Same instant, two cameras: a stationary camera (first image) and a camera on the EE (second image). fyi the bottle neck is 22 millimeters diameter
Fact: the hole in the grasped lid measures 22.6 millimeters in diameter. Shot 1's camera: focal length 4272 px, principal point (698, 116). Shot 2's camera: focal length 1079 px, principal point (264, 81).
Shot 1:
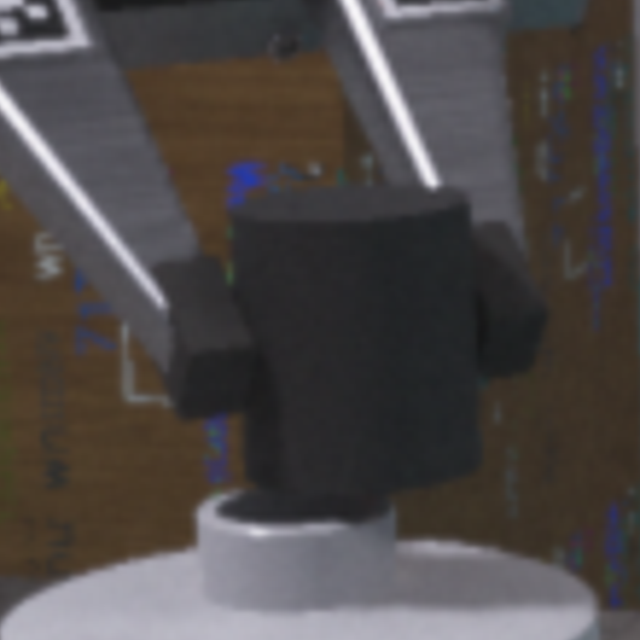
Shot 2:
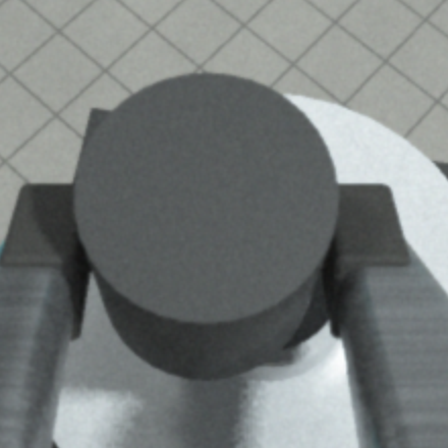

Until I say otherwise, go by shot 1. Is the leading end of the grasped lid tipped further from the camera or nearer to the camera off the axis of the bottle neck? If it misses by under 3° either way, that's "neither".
neither
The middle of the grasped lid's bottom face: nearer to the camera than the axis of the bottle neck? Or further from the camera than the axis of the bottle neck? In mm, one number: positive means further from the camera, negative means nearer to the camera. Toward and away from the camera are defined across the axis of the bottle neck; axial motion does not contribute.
2.8
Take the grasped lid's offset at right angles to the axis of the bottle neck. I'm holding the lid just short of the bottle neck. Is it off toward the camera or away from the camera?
It's off away from the camera.
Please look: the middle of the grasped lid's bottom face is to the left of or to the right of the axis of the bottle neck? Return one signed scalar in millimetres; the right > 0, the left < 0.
7.8
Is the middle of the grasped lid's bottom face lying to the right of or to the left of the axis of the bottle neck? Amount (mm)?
Right, 7.8 mm
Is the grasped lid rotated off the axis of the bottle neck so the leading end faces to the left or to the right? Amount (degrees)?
Right, 1°
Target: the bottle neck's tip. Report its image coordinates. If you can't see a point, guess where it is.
(295, 505)
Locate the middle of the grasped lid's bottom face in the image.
(363, 469)
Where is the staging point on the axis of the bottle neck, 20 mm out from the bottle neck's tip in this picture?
(288, 329)
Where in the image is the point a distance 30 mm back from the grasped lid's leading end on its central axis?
(349, 205)
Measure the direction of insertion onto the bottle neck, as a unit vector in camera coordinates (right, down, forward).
[0.03, 0.99, 0.15]
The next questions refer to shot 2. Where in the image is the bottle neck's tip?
(270, 280)
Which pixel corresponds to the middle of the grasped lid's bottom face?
(206, 273)
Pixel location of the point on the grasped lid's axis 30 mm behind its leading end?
(207, 192)
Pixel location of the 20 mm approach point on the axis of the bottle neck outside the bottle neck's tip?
(279, 229)
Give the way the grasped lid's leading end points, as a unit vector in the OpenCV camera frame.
[-0.05, 0.43, 0.90]
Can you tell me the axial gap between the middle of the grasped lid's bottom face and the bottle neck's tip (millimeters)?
3.1 mm
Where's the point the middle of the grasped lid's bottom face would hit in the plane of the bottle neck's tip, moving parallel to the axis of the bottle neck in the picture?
(207, 280)
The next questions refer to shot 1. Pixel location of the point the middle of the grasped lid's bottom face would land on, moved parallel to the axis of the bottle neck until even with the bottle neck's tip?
(364, 496)
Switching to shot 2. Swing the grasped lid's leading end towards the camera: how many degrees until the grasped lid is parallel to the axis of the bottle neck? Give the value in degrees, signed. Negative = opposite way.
1
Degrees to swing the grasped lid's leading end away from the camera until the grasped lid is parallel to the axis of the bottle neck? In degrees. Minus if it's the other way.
-1
